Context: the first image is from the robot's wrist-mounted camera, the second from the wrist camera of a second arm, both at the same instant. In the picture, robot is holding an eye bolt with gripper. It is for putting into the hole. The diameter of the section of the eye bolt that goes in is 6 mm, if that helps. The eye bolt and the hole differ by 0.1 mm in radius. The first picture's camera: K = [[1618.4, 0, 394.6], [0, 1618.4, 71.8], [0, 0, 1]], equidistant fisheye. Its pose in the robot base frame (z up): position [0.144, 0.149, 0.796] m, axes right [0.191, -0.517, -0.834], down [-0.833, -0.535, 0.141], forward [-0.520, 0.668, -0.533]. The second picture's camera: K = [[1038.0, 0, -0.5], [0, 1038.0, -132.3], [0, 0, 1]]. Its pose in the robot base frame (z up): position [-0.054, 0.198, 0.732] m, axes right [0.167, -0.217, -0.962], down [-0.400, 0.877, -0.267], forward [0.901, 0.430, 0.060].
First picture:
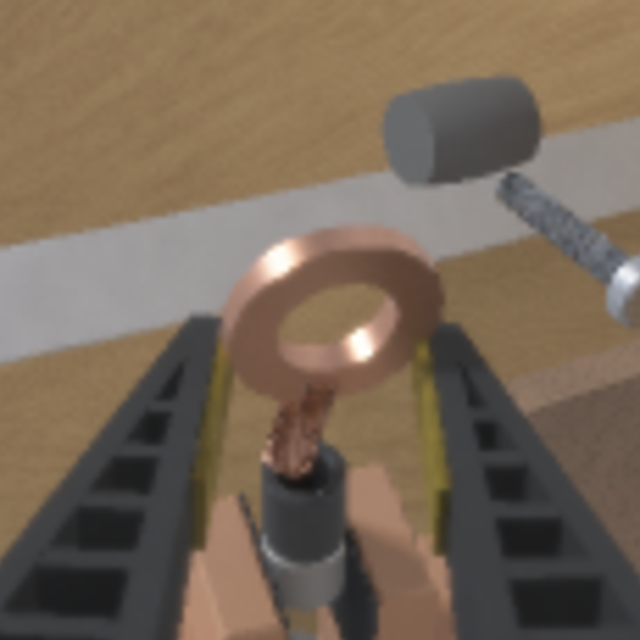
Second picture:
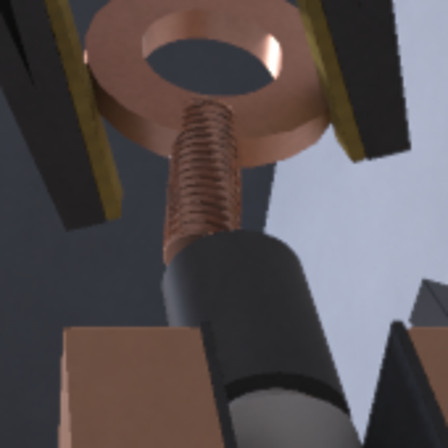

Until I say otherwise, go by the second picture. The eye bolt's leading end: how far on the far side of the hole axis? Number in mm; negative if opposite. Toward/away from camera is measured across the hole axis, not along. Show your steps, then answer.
The second picture: tip at [201, 260], hole at [231, 277]
The first picture: tip at [288, 457], hole at [304, 469]
Let g be the gap along the axis, d the offset away from the second picture's camera, and s the offset to the right in the second picture
s ≈ -1.9 mm
In the second picture it looks 1.6 mm out along the axis: 0.75 g - 0.66 d - 0.01 s = 1.6
In the first picture it looks 1.4 mm out along the axis: 0.63 g + 0.78 d + 0.03 s = 1.4
Solving: g = 2.2 mm, d = 0.1 mm
So: 0.1
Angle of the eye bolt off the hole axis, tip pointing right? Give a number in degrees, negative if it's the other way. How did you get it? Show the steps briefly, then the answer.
Tip at [201, 260]
30 mm back along its center line: [211, 27]
If it were straight, that would be at [150, 32]
The difference has a component of 60.4 px right
At about 9.89 px/mm, that's 60.4 / 9.89 = 6.1 mm
Its rear end leans asin(6.1 / 30) = 12° that way, so its tip points left
So: -12
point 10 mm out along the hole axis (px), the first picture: [305, 414]
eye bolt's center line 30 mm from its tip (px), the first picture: [346, 274]
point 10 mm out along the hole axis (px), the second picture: [207, 181]
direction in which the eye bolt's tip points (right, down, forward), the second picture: [-0.20, 0.46, -0.86]
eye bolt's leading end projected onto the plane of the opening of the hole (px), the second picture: [206, 283]
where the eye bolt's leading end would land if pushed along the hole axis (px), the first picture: [288, 468]
